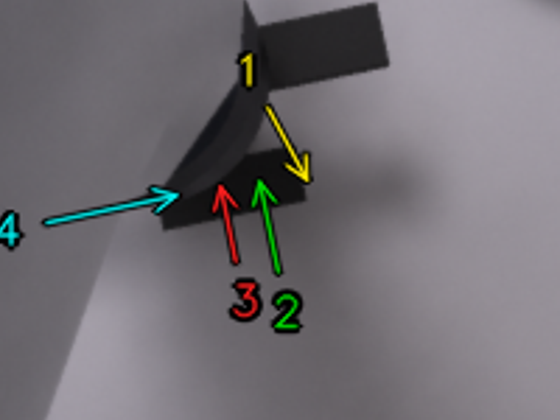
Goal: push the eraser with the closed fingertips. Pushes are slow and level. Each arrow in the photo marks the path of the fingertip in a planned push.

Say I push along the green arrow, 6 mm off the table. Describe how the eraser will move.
It slides, and turns counterclockwise by about 25° (seen from above).
